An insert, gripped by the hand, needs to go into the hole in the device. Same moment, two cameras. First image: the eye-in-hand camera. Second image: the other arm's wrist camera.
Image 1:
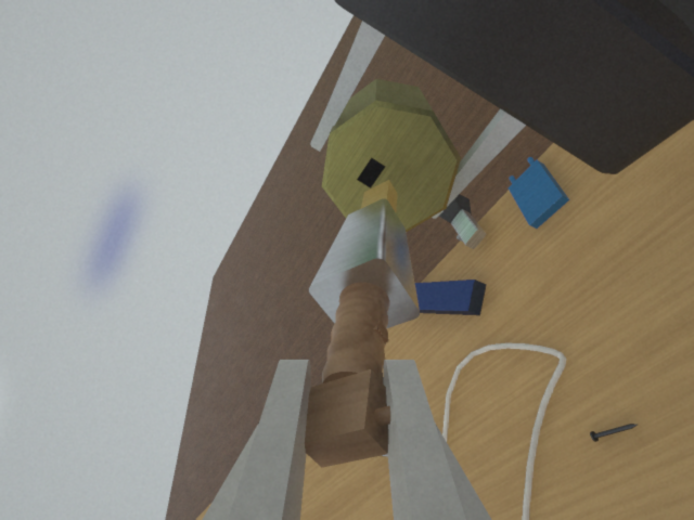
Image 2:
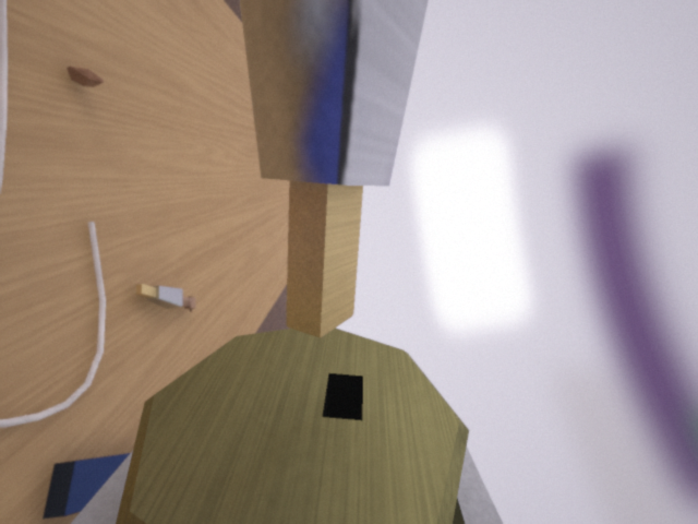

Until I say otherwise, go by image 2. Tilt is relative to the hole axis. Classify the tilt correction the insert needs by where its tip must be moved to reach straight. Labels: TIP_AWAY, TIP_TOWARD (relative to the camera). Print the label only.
TIP_AWAY
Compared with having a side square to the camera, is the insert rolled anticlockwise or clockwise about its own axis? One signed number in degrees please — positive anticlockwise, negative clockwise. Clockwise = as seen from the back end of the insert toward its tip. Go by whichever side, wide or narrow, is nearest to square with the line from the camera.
-32
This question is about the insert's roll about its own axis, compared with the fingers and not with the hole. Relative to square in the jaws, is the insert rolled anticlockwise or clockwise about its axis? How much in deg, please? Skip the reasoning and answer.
32 deg anticlockwise
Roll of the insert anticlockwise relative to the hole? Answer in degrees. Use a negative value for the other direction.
-27
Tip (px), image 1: (381, 192)
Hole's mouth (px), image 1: (371, 173)
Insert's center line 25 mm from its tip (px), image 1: (374, 236)
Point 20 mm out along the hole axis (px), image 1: (370, 194)
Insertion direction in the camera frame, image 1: [0.06, -0.49, 0.87]
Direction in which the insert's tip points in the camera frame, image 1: [0.13, -0.59, 0.80]
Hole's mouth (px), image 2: (344, 394)
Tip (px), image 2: (321, 321)
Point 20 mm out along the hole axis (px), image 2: (353, 273)
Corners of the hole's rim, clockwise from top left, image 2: (328, 372), (363, 375), (362, 420), (321, 417)
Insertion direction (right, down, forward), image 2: [-0.06, 0.92, 0.38]
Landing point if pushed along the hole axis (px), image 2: (318, 393)
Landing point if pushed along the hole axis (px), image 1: (380, 179)
